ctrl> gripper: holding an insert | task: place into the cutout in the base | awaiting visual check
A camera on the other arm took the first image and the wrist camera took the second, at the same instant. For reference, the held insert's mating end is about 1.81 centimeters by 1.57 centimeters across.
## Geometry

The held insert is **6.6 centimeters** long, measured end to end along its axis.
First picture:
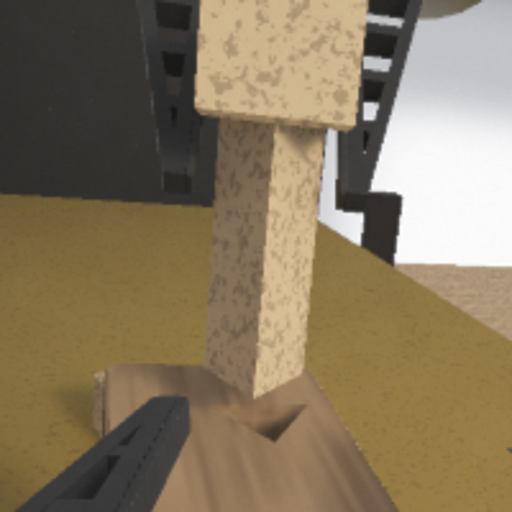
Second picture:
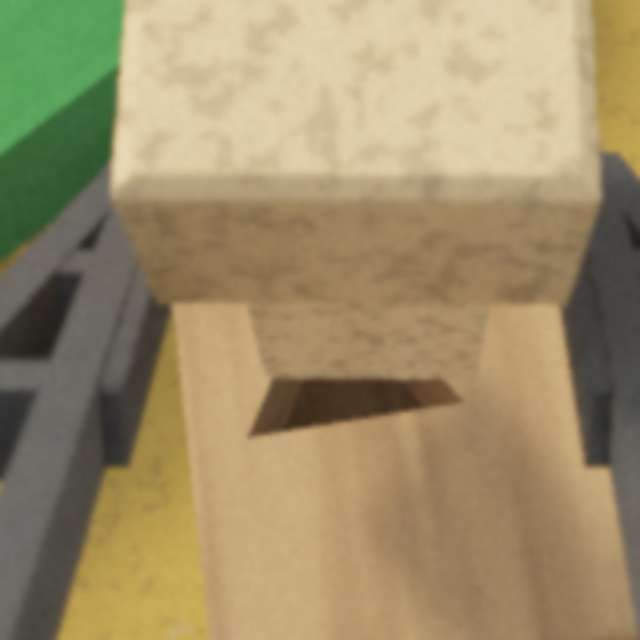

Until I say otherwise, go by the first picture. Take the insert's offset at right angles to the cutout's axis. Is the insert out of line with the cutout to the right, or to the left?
left
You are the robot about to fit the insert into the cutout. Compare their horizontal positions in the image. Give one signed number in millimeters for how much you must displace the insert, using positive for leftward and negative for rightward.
-2.4 mm
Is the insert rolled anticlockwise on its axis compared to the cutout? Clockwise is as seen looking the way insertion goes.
no
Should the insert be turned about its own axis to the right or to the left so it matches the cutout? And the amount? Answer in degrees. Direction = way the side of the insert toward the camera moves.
right, 9.6 degrees
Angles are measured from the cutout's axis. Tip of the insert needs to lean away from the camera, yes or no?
Yes
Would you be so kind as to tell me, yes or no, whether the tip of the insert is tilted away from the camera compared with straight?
No
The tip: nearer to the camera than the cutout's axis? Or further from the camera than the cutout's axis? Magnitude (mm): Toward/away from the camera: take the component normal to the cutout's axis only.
nearer, 1.4 mm
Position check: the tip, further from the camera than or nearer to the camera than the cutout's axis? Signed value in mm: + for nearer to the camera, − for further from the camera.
1.4
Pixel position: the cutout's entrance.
x=263, y=416
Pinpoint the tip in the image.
x=253, y=379
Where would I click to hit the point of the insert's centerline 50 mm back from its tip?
x=276, y=92
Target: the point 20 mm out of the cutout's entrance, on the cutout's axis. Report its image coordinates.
x=273, y=312
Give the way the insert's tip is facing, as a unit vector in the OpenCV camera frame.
[-0.11, 0.96, 0.24]
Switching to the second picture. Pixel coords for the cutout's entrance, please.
x=346, y=359
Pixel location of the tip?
x=372, y=318
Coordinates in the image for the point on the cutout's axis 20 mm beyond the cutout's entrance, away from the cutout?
x=337, y=283
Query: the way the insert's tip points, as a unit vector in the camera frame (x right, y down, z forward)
[-0.01, 0.43, 0.90]
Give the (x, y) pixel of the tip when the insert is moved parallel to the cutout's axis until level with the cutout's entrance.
x=374, y=345
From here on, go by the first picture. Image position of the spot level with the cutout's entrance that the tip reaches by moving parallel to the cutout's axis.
x=249, y=417
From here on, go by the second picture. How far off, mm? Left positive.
-2.6 mm
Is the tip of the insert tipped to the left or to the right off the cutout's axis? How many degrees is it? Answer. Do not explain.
left, 0.4 degrees
